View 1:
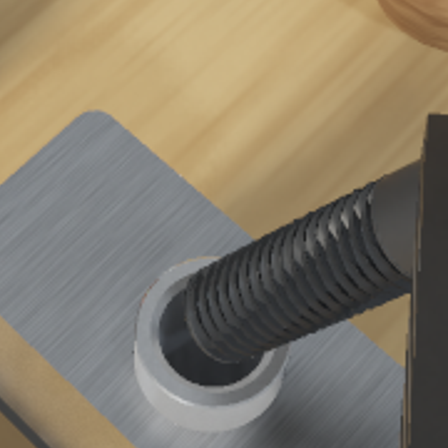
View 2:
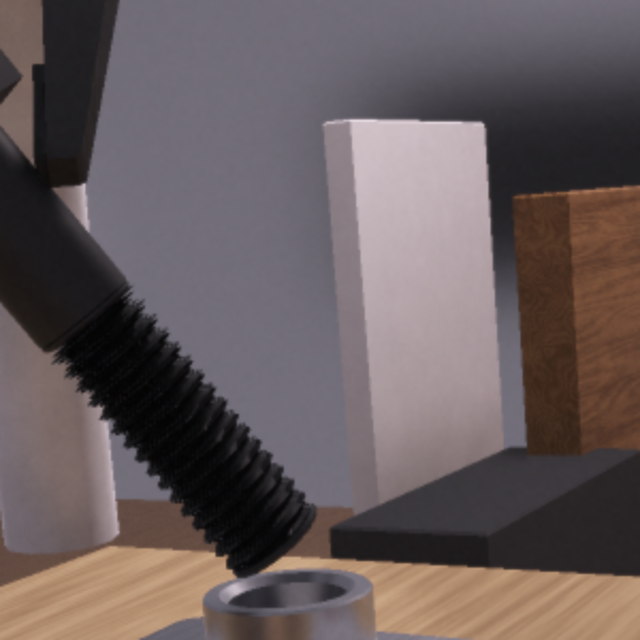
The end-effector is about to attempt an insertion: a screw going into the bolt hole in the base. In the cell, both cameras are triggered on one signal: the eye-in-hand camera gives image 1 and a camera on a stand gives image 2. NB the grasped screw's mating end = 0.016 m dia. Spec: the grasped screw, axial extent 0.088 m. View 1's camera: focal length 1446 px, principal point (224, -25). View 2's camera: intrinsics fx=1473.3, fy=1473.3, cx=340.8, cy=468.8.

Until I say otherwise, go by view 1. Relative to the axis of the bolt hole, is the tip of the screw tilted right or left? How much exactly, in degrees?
Left, 33.8°
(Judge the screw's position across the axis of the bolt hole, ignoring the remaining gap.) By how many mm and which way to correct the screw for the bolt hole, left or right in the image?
0.9 mm left
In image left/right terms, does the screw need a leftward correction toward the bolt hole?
Yes
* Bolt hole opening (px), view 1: (213, 330)
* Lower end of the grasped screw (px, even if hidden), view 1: (222, 314)
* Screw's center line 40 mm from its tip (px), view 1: (400, 232)
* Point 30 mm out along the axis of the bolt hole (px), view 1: (224, 254)
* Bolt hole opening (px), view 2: (287, 589)
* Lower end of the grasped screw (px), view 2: (277, 544)
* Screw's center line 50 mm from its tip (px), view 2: (51, 275)
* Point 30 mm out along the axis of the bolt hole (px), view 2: (269, 386)
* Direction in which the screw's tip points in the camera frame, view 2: [0.61, 0.75, 0.24]
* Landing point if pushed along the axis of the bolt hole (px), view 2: (281, 590)
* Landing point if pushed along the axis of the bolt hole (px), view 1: (219, 330)
